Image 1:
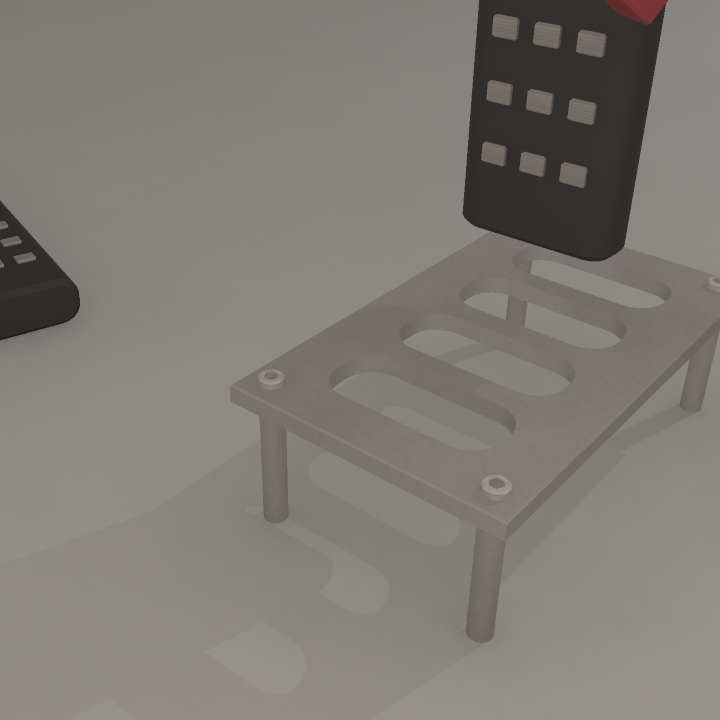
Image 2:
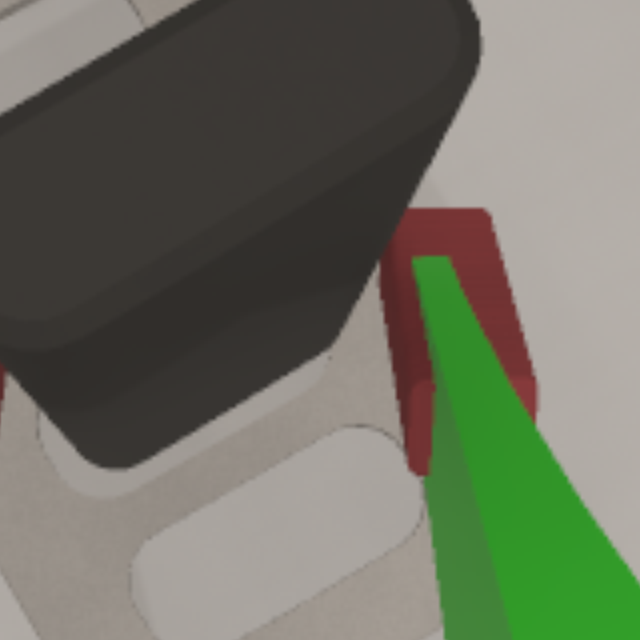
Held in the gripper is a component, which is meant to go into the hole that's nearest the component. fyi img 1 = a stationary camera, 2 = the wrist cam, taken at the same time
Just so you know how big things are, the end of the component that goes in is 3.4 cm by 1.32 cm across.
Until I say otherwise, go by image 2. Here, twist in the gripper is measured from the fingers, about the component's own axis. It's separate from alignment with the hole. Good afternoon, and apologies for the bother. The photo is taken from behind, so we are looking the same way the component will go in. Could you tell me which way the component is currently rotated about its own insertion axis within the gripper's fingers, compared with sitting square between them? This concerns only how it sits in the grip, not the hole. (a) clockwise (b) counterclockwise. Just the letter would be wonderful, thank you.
b
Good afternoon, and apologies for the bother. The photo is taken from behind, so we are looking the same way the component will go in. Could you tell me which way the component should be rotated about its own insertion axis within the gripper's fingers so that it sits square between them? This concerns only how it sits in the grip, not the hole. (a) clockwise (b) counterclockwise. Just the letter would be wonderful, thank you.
a
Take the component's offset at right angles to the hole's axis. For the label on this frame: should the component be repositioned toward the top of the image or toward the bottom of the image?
Bottom
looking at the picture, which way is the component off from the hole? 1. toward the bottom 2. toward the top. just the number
2
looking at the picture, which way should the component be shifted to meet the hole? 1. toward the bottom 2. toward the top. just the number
1
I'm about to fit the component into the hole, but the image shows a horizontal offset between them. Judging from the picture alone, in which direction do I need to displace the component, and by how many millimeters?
Left, 2.0 mm.
